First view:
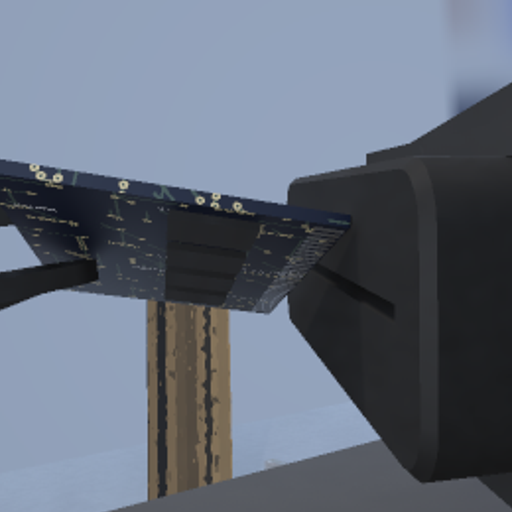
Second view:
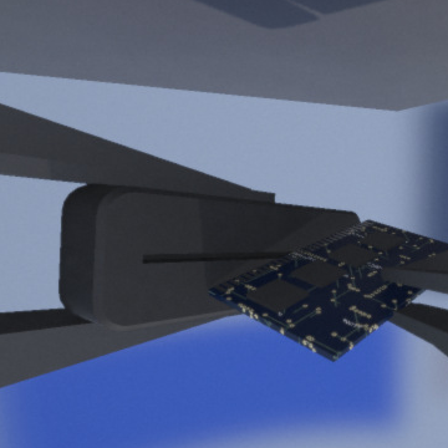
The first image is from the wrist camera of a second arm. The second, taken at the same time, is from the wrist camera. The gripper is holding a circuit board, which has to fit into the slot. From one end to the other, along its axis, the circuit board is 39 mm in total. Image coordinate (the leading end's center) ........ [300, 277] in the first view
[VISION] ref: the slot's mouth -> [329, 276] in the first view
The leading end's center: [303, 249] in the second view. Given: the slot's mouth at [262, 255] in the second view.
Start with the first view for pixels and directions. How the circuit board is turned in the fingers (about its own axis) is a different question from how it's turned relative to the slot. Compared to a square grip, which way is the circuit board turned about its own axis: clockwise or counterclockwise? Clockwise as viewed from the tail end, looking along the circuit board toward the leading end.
counterclockwise

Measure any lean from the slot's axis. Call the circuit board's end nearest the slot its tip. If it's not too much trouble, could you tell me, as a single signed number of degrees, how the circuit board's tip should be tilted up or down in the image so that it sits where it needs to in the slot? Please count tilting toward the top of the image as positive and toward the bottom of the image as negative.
+9.6°

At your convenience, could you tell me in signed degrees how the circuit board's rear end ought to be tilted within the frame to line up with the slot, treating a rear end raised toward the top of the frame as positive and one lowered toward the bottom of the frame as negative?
-9.6°

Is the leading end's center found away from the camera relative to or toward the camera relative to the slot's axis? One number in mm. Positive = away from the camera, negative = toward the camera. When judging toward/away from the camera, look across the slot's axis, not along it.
+13.6

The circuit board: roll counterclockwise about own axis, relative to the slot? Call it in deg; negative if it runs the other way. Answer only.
+18.6

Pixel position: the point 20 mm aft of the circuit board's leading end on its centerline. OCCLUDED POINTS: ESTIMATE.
[169, 260]

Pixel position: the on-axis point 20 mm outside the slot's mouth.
[180, 282]

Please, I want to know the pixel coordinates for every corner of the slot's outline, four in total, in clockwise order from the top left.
[297, 252], [392, 303], [392, 323], [297, 262]

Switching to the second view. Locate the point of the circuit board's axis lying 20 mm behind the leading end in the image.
[357, 270]

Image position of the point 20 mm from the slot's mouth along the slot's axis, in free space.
[318, 265]

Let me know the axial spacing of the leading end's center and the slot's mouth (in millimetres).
2.1

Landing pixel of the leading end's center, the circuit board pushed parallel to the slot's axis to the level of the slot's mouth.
[298, 248]

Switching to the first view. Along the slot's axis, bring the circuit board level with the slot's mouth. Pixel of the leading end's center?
[313, 277]

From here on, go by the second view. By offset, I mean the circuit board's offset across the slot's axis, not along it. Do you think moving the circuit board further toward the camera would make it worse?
No

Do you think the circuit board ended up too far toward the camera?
No

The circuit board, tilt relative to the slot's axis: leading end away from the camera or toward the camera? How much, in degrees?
1.5° toward
